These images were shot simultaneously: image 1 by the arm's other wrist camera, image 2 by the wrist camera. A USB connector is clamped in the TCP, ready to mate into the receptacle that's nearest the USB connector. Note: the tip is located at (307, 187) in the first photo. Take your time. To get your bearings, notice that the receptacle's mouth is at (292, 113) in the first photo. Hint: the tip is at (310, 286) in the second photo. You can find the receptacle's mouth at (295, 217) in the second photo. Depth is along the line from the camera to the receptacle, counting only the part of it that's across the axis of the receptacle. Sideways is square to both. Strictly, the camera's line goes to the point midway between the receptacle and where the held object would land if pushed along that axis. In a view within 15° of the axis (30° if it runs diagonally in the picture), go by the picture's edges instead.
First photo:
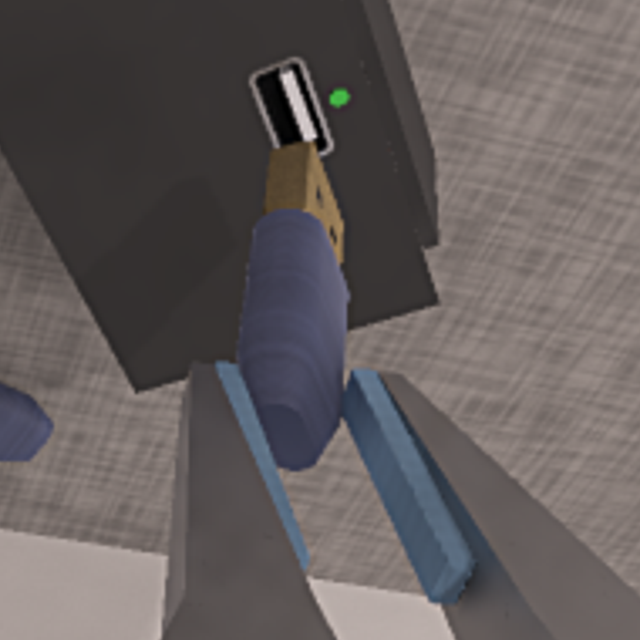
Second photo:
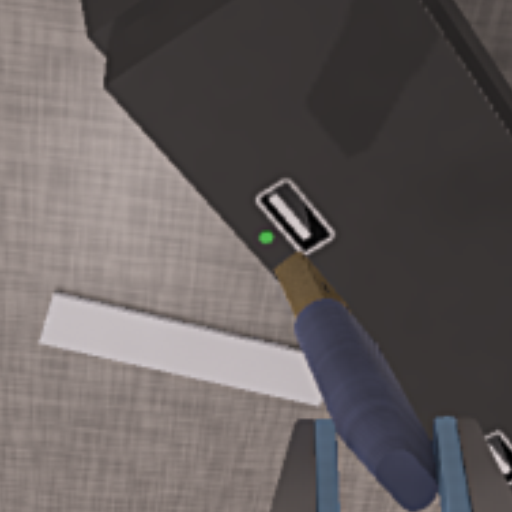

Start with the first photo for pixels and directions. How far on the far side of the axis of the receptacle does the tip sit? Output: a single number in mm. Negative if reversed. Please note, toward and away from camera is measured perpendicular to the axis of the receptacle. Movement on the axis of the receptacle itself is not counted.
0.0

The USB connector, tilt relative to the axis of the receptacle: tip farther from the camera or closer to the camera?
Closer

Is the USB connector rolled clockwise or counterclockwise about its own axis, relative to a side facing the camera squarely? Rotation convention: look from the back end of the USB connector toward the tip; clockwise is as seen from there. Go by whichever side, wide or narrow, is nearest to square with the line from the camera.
Counterclockwise

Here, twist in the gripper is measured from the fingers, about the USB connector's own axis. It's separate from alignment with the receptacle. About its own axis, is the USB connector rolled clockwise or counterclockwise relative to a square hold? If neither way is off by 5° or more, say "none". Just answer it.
Counterclockwise

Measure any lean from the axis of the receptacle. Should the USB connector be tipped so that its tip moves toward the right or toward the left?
Its tip should move toward the left.

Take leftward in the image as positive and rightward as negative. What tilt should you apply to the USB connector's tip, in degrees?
10°

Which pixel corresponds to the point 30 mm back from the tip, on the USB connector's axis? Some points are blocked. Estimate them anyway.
(289, 391)

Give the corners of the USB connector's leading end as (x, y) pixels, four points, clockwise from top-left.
(269, 149), (312, 138), (344, 224), (302, 233)

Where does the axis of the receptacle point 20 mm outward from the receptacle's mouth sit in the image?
(313, 210)

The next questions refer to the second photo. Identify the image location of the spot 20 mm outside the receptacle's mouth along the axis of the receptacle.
(314, 309)

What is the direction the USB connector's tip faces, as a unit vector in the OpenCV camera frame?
[-0.26, -0.30, 0.92]

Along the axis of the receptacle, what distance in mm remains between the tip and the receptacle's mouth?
15.6 mm

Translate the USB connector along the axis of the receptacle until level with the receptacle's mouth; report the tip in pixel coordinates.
(296, 217)

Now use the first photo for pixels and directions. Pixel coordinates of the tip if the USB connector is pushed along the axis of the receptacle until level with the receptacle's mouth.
(291, 113)

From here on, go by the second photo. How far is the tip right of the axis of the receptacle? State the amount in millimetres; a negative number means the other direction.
0.0
